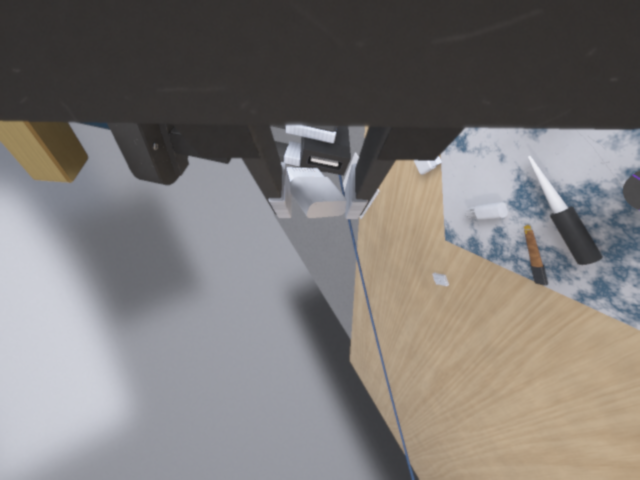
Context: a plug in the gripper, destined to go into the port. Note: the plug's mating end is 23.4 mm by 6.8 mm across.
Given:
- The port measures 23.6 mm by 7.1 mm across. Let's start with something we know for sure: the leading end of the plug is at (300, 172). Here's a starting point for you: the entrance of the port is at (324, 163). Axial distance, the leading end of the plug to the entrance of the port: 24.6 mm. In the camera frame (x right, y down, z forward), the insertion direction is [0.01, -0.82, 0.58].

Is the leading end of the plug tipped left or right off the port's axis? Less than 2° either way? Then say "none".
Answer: Left
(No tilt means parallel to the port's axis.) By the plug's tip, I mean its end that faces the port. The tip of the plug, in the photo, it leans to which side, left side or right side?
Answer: left
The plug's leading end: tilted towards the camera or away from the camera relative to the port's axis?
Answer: Away
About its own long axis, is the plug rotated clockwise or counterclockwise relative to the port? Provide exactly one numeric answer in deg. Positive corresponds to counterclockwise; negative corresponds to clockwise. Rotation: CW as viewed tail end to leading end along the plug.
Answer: -8.5
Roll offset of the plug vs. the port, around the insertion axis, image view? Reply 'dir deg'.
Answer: cw 8.5
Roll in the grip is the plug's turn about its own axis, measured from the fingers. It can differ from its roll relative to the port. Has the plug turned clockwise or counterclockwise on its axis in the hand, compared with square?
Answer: Clockwise
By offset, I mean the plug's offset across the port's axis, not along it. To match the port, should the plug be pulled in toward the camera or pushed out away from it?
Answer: Pushed out
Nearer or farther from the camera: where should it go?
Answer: farther
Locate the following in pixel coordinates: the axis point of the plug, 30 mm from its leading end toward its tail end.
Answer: (324, 203)
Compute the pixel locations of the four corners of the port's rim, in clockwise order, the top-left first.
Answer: (309, 155), (342, 162), (339, 170), (306, 163)
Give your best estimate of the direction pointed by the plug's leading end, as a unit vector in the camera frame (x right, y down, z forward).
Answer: [-0.47, -0.69, 0.55]
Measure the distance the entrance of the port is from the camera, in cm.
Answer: 20.8 cm
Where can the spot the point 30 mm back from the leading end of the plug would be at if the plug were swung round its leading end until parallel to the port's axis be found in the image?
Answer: (297, 210)
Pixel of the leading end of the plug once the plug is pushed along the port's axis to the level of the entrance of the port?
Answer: (302, 146)
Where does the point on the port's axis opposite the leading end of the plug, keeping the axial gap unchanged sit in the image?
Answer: (324, 188)
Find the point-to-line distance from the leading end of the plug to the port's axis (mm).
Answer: 20 mm
